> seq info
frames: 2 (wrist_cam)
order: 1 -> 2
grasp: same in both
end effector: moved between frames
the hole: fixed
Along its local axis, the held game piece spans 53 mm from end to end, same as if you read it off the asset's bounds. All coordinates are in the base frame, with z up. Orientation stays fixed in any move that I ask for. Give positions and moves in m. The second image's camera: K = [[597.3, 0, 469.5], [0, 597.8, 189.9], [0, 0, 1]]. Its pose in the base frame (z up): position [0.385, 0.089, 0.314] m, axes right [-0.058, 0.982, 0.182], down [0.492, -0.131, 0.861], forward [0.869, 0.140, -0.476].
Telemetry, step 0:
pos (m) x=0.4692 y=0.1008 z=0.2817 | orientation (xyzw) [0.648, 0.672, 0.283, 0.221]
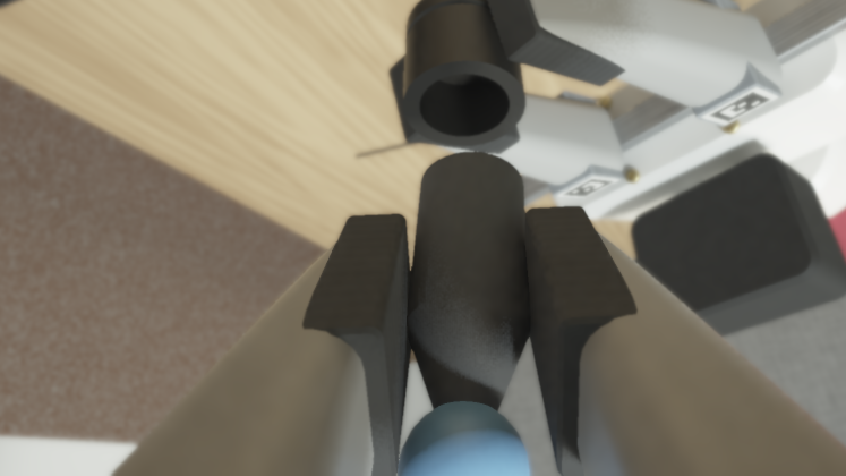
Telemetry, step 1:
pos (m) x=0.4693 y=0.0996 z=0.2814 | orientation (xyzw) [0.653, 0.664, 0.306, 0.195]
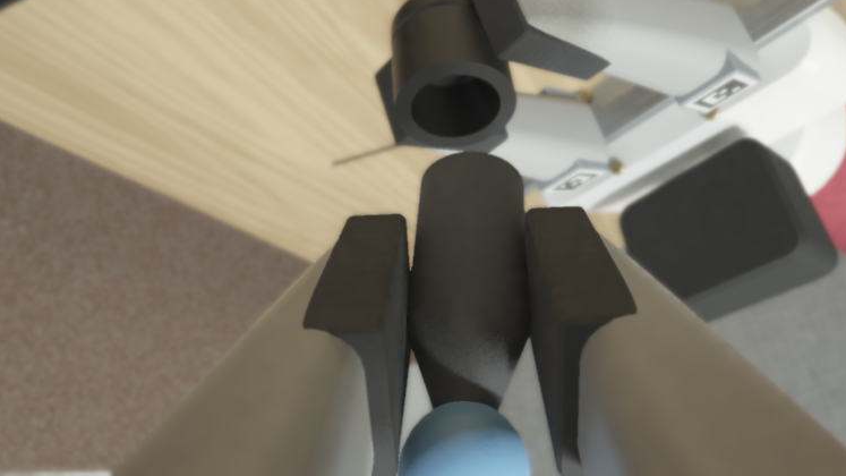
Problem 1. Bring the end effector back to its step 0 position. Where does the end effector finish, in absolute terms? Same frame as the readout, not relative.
x=0.4692 y=0.1008 z=0.2817
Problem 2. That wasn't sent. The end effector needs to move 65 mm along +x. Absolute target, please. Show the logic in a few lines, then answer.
Now at x=0.4693 y=0.0996 z=0.2814
Move by x=0.0650 y=0.0000 z=0.0000
x: 0.4693 + 0.0650 = 0.5343
y: 0.0996 + 0.0000 = 0.0996
z: 0.2814 + 0.0000 = 0.2814
So: x=0.5343 y=0.0996 z=0.2814
